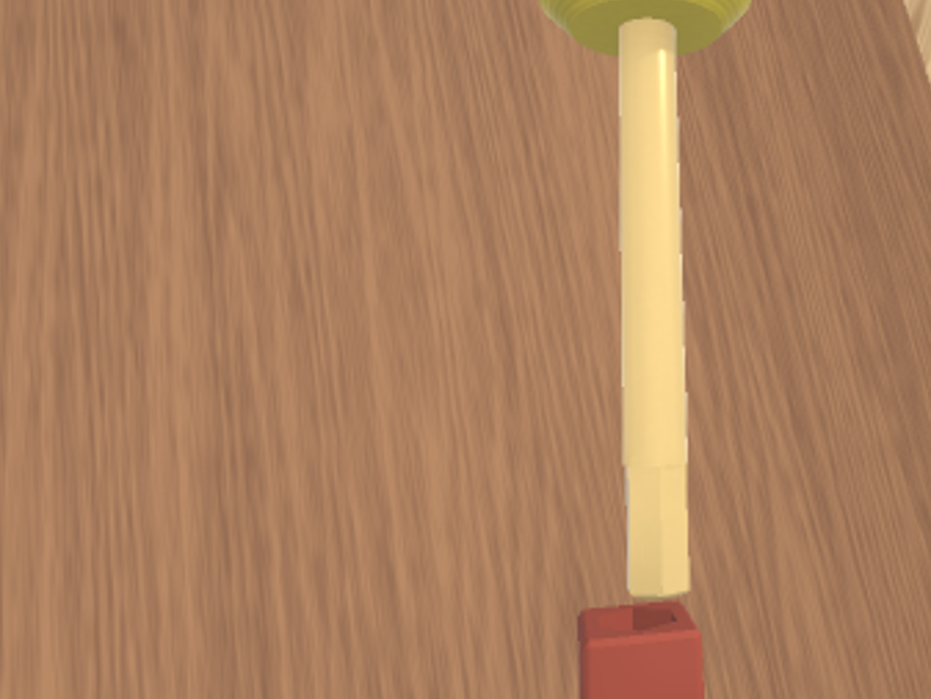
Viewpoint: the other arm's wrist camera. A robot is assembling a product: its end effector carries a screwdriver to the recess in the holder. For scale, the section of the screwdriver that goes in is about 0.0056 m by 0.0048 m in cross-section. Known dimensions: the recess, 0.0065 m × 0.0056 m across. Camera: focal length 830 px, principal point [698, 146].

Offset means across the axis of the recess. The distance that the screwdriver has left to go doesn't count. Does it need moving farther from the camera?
No.

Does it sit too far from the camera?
Yes.

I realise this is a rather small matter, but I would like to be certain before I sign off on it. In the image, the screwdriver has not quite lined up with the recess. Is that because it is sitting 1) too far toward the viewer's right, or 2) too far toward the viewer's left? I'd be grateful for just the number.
1

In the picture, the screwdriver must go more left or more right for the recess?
More left
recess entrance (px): [636, 618]
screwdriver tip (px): [658, 592]
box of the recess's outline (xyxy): [597, 608, 676, 630]
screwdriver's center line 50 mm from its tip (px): [646, 32]
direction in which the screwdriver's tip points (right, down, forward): [0.04, 0.96, -0.27]
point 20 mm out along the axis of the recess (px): [630, 343]
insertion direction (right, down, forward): [0.04, 0.96, -0.27]
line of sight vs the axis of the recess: 76 degrees

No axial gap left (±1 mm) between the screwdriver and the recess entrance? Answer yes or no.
yes
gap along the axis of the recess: 0 mm
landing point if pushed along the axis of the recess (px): [658, 594]
